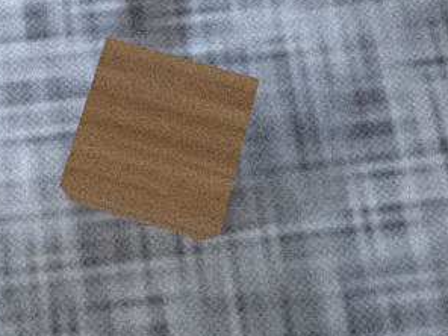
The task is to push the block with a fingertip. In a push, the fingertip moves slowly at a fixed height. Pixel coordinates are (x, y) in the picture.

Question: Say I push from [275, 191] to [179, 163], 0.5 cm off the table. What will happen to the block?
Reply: It slides along with almost no turn.
